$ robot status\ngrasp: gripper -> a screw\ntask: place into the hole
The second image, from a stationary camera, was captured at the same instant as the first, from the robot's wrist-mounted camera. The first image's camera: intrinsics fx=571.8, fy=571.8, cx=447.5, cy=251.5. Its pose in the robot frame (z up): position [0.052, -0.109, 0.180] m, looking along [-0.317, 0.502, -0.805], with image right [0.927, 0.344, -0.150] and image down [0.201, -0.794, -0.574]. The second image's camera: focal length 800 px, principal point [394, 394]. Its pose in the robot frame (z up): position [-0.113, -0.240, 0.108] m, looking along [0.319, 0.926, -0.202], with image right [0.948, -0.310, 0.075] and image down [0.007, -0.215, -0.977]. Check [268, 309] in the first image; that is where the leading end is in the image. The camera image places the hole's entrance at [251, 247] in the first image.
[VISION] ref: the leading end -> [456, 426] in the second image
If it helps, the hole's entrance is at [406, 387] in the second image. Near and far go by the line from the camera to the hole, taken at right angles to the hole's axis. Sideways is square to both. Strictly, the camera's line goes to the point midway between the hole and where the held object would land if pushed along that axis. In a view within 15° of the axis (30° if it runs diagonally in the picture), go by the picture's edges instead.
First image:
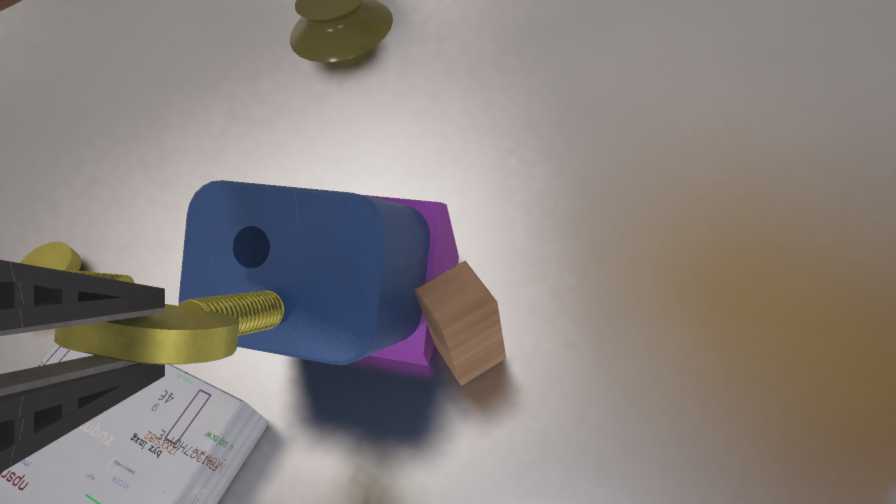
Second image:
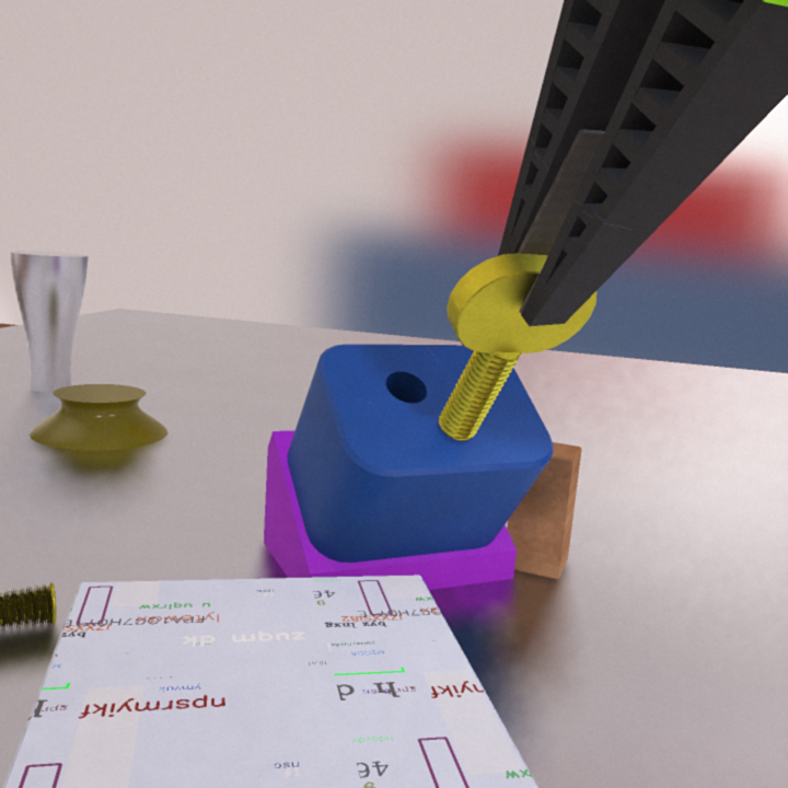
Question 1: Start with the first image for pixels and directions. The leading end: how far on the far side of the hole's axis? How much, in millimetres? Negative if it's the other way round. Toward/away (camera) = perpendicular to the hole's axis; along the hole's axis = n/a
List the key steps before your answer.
The first image: leading end at [268, 309], hole at [251, 247]
The second image: leading end at [456, 426], hole at [406, 387]
Let g be the gap along the axis, d the offset away from the first image's camera, and s the offset downward in the first image
s ≈ 16.4 mm
In the first image it looks -4.3 mm out along the axis: 0.56 g + 0.82 d - 0.08 s = -4.3
In the second image it looks -3.8 mm out along the axis: 0.75 g - 0.48 d - 0.46 s = -3.8
Solving: g = 1.9 mm, d = -4.9 mm
Final answer: -4.9

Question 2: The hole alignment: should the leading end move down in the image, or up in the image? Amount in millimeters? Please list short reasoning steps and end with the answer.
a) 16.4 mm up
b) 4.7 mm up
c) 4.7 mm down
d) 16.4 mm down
Leading end at [268, 309], hole at [251, 247]
Gap along the axis ≈ 1.8 mm
Pushed straight in, it lands at [272, 308]
Its miss has a component of 62.9 px down in the image
Scale that way ≈ 3.83 px/mm
Offset = 62.9 / 3.83 = 16.4 mm
Final answer: a
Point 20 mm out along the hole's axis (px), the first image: [199, 246]
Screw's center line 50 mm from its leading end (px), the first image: [105, 337]
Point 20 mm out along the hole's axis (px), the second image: [432, 330]
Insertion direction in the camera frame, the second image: [-0.30, 0.67, 0.68]
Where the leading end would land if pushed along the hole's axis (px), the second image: [454, 431]

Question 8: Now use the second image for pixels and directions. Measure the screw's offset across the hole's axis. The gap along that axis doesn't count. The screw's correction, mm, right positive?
-15.7 mm

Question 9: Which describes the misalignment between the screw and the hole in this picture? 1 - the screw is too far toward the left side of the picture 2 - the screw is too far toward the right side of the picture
2
